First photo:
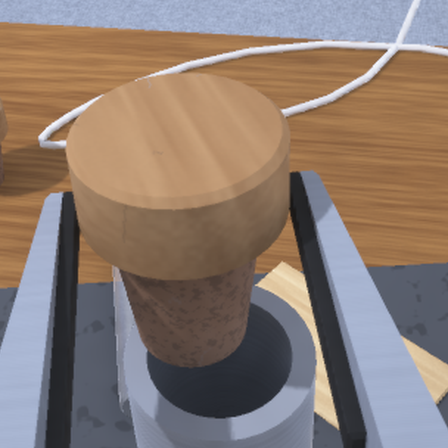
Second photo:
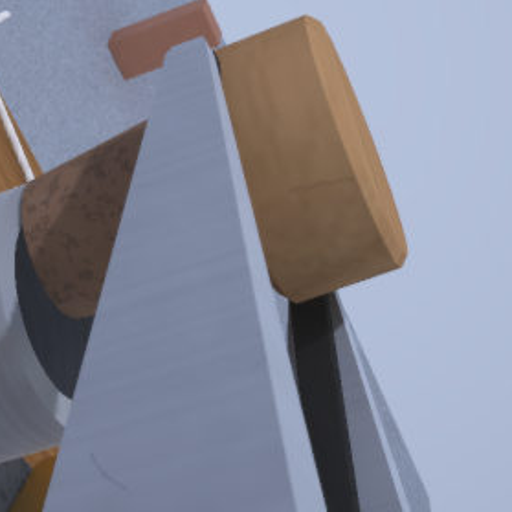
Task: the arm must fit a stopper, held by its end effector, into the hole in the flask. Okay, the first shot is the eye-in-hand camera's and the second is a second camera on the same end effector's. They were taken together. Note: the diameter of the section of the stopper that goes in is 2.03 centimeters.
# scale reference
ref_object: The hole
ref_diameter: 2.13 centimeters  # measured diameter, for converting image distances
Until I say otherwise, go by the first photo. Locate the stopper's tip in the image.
[192, 323]
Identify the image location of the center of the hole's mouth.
[218, 353]
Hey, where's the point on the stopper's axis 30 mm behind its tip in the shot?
[179, 167]
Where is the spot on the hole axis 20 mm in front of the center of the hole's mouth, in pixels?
[212, 259]
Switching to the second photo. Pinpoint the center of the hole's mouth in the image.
[64, 305]
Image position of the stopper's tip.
[57, 247]
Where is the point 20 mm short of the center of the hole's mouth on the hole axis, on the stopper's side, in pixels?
[232, 251]
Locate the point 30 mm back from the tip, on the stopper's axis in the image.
[308, 156]
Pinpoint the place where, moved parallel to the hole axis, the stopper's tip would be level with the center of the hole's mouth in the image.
[53, 249]
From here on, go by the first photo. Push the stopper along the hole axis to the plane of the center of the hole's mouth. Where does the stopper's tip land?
[192, 325]
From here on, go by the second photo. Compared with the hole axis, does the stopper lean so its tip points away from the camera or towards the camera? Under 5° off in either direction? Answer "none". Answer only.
none
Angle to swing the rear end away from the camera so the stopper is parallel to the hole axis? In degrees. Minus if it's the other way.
-2
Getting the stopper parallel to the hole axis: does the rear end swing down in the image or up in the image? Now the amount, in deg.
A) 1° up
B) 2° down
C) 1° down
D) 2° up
B
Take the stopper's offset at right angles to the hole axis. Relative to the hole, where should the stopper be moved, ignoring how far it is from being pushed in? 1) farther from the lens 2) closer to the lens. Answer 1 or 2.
2
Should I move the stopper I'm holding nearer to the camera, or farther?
I should move it nearer.
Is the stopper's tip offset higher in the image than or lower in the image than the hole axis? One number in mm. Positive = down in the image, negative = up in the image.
-6
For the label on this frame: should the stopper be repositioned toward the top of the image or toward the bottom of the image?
Bottom
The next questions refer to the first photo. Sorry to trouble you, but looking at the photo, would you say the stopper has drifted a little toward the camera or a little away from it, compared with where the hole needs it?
away
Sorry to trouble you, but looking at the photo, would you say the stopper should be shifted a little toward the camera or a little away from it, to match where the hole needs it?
toward
